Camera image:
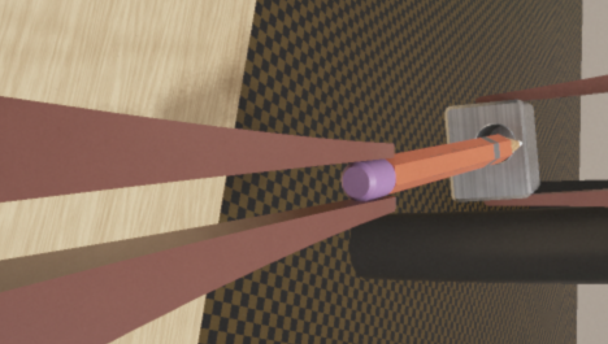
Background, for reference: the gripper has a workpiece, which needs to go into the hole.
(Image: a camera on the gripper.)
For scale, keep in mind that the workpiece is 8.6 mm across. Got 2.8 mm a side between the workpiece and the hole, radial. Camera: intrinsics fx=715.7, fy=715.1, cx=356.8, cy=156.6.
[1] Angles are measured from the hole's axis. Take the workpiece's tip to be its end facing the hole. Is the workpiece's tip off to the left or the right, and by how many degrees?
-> The right, 13°

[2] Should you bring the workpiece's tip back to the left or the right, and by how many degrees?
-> The left, 13°

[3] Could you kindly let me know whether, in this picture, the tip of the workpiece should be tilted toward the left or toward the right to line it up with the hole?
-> The tip should be tilted toward the left.

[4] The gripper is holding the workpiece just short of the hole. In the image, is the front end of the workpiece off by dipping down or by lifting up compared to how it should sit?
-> up

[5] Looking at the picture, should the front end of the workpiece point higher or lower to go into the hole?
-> lower

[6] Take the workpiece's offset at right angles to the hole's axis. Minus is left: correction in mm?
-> -11.5 mm

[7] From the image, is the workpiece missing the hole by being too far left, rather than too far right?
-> No
